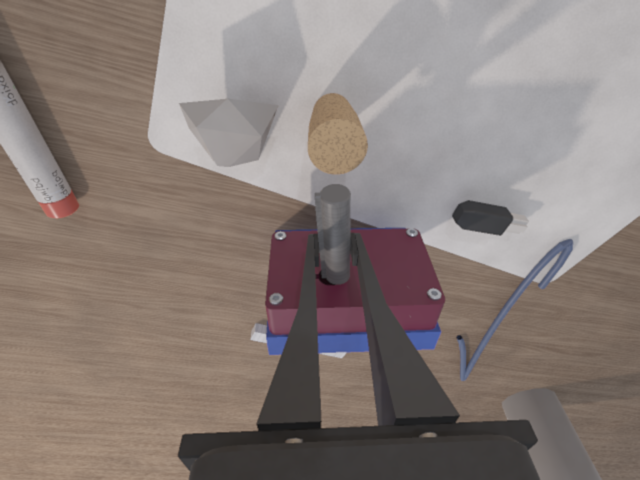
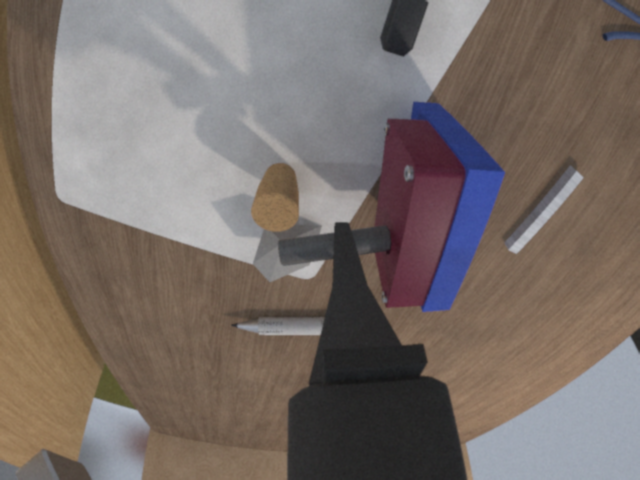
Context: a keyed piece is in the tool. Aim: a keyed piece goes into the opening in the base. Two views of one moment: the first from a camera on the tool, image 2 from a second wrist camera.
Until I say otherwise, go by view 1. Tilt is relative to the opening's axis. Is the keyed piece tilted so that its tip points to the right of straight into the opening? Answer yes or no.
yes
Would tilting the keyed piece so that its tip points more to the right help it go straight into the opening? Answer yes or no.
no
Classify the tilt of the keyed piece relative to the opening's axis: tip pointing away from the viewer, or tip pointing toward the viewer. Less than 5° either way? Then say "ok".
Away
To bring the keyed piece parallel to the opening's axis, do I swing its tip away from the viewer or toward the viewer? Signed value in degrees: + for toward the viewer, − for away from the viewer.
6.7
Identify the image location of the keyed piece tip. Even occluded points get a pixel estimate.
[337, 275]
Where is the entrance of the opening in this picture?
[330, 276]
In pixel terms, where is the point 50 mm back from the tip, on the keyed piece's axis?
[335, 205]
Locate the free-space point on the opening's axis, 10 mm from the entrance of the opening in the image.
[330, 263]
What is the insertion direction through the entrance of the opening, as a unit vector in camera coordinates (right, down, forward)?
[0.00, 0.74, 0.67]
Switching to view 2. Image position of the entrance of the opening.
[388, 242]
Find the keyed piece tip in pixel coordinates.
[387, 237]
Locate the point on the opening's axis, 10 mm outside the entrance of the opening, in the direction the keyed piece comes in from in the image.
[370, 243]
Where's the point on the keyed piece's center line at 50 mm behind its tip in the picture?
[293, 250]
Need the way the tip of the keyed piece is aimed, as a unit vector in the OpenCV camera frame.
[0.99, -0.14, 0.08]
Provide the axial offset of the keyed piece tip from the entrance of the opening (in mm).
0.9 mm
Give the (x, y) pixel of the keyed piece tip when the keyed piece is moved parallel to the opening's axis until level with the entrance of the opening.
[389, 237]
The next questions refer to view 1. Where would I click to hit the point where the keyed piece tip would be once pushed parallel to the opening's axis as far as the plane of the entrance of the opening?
[337, 276]
